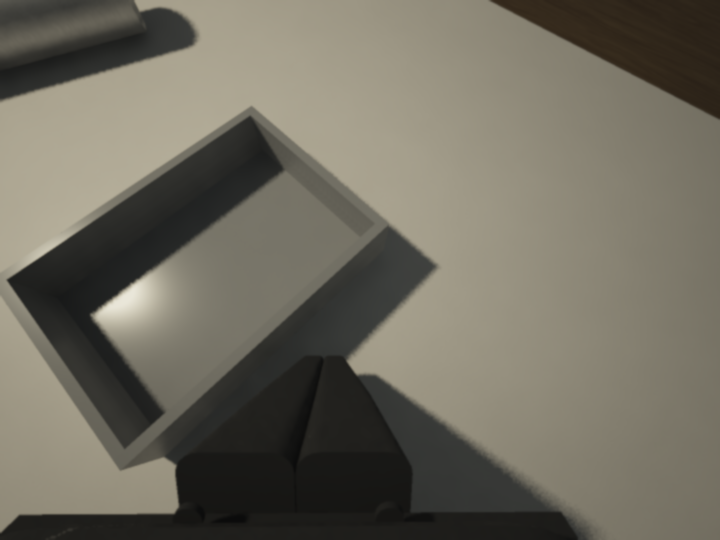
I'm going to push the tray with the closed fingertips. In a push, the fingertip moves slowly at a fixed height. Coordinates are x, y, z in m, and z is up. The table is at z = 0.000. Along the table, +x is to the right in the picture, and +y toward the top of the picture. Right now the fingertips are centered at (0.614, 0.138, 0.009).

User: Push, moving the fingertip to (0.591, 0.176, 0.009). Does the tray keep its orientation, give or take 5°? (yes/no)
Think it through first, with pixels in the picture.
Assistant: The push goes from (324, 375) to (272, 280).
In the picture, it goes mostly up.
The center of mass is at (216, 267).
The push's line passes right of the center of mass.
Pushing up, right of the center of mass, turns it counterclockwise.
Answer: no
